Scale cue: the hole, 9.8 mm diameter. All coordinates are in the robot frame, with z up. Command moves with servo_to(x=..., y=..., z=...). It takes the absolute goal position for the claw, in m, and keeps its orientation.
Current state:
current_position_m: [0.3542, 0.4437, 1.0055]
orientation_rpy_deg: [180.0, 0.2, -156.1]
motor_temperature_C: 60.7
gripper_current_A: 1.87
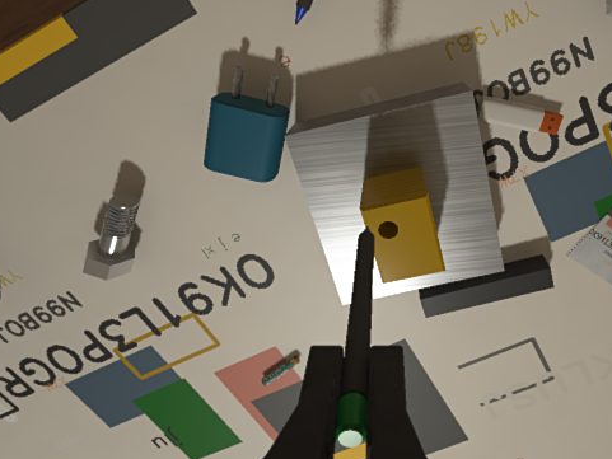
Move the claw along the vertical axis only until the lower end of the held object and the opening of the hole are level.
servo_to(x=0.3542, y=0.4437, z=1.0000)

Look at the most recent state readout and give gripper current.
1.87 A
